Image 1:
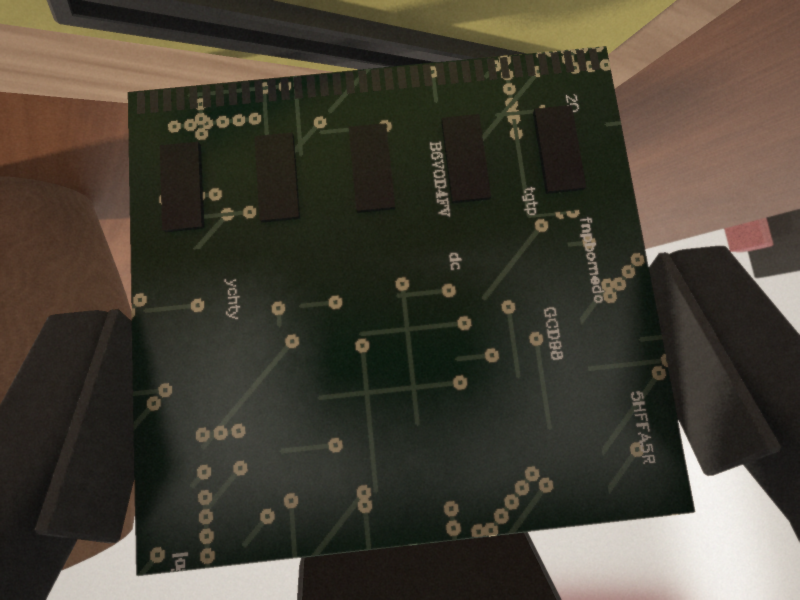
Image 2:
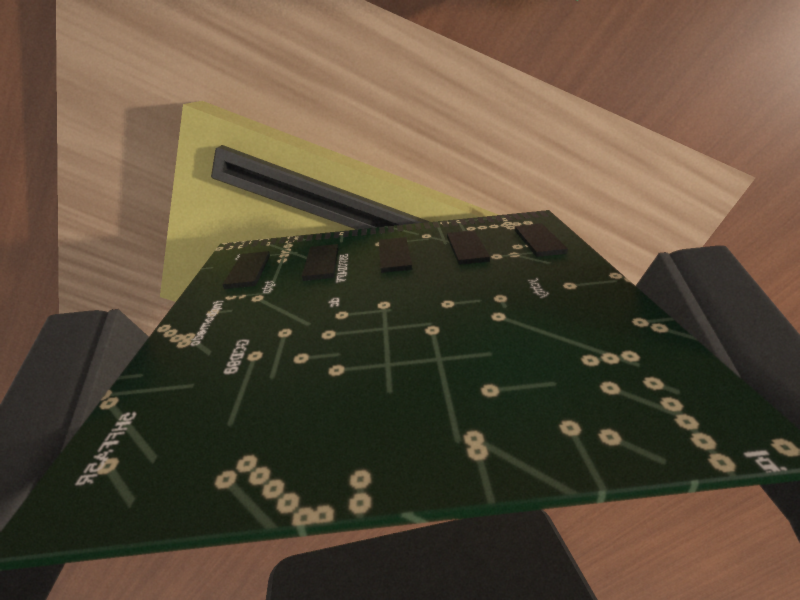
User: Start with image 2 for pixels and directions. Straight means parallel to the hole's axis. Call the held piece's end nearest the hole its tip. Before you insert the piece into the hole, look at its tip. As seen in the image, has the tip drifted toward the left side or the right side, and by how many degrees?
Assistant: The left side, 4 degrees
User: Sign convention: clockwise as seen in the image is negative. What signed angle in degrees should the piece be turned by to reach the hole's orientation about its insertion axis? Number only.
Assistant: -25
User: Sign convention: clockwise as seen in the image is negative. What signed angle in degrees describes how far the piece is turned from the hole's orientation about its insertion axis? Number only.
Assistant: 25
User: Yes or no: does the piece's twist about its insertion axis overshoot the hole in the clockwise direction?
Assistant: No
